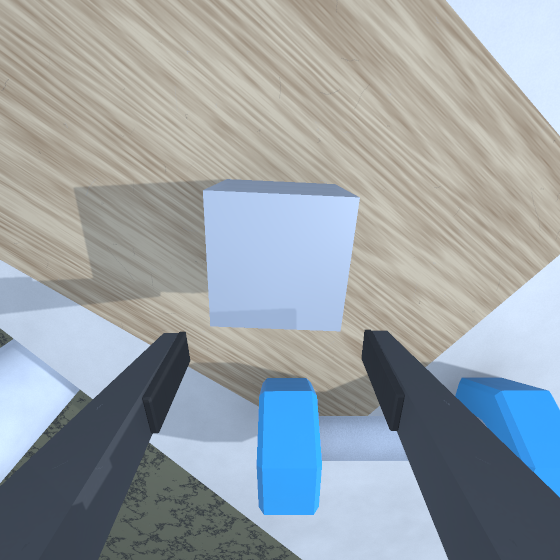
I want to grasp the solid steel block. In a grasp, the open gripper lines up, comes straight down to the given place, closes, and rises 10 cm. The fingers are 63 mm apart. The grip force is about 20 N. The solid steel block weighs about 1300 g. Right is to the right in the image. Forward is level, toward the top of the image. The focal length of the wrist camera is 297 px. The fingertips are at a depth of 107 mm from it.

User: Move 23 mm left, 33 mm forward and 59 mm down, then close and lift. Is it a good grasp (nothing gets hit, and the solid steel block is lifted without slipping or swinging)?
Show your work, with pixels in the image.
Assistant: Open fingertips: (169, 221) and (294, 219)
Their height above the table: 11 mm
Way in: a finger hits the solid steel block at (304, 225).
Answer: No.

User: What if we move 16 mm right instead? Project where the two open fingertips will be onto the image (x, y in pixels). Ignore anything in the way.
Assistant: (231, 346) and (405, 343)

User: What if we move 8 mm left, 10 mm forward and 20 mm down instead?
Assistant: (178, 297) and (332, 295)
